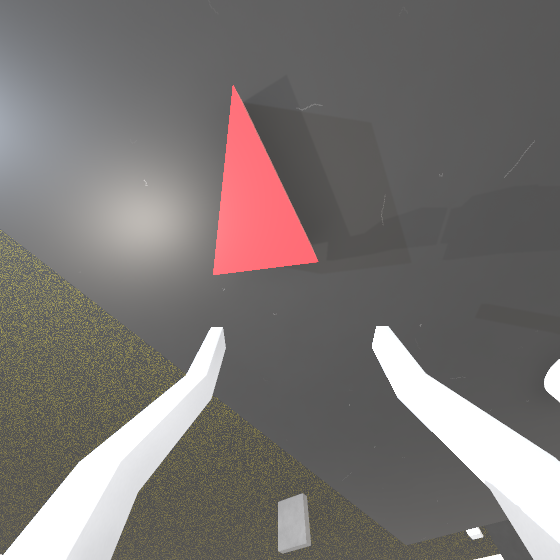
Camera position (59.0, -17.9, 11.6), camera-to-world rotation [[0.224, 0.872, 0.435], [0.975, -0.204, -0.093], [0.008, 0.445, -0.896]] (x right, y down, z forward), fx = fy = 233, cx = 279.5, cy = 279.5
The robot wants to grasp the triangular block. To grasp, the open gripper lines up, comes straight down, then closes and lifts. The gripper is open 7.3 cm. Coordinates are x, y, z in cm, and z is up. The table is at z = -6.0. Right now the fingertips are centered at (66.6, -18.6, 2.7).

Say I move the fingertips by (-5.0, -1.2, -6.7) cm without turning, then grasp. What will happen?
It's held firmly, and lifts cleanly.

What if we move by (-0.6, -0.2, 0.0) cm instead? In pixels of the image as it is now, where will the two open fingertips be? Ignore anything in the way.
(216, 329) and (369, 328)

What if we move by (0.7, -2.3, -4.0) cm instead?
(207, 311) and (317, 310)

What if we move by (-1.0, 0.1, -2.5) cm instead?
(230, 294) and (359, 294)

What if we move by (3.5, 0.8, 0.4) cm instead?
(258, 390) and (394, 389)

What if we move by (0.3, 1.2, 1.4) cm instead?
(245, 361) and (413, 360)

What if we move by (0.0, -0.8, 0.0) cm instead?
(209, 340) and (358, 339)

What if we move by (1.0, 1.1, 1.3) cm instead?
(248, 368) and (408, 367)
